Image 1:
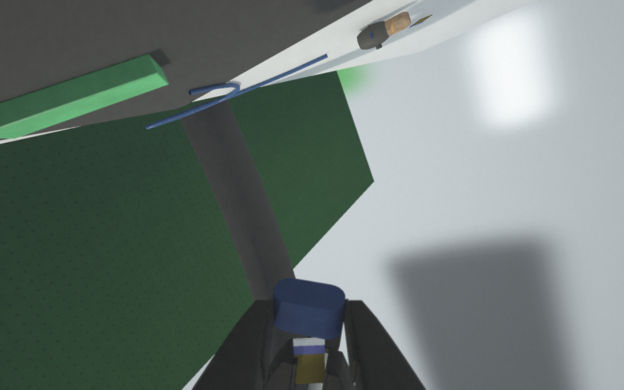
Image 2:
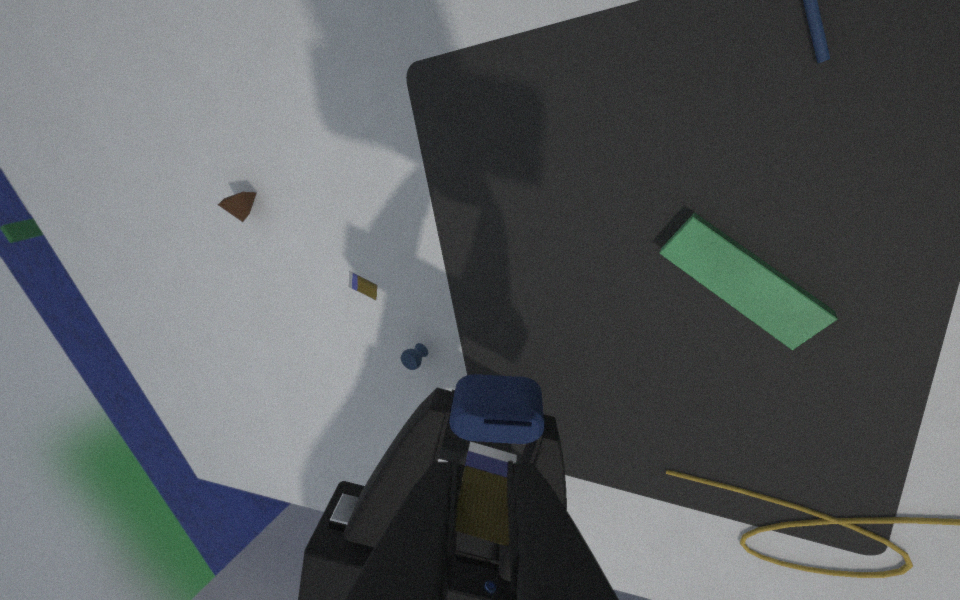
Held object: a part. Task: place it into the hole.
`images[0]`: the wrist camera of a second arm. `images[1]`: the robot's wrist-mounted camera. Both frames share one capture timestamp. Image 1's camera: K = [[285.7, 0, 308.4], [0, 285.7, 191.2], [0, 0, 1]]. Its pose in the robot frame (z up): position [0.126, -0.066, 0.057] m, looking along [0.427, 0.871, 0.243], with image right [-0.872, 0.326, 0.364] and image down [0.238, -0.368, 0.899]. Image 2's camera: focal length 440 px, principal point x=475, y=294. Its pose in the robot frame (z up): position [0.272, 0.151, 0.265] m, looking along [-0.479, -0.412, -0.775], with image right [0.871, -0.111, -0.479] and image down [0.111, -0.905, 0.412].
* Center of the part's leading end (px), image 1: x=308, y=338
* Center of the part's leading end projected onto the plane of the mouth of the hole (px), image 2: x=494, y=424
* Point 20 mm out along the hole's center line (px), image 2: x=506, y=467
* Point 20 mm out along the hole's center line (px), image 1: x=300, y=347
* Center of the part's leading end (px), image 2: x=493, y=449
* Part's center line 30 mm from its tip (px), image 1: x=310, y=380
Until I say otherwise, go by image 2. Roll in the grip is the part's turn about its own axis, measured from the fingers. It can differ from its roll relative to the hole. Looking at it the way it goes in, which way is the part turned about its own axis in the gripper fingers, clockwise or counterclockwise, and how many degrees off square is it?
14° clockwise
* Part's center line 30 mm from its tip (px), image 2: x=481, y=530
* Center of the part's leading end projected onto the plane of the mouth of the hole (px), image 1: x=309, y=321
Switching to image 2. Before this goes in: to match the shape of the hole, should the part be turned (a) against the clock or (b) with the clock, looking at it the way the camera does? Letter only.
a
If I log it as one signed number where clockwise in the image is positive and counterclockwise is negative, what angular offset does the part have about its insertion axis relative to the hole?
14°
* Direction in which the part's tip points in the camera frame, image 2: [0.15, -0.48, 0.86]
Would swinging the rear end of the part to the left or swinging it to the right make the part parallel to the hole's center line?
Right
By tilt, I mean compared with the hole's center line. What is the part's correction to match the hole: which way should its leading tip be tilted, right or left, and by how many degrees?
Left, 4 degrees
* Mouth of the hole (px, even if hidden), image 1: x=301, y=318
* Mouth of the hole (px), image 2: x=507, y=423
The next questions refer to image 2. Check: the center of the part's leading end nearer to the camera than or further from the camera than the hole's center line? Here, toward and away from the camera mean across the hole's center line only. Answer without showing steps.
Further
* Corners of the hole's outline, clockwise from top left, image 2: x=483, y=419, x=532, y=422, x=531, y=426, x=483, y=424
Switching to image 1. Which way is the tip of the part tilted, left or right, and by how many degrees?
Left, 4 degrees
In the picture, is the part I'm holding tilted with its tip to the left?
Yes
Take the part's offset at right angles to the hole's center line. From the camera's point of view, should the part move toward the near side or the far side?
Toward the far side.
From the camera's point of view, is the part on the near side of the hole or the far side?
The near side.
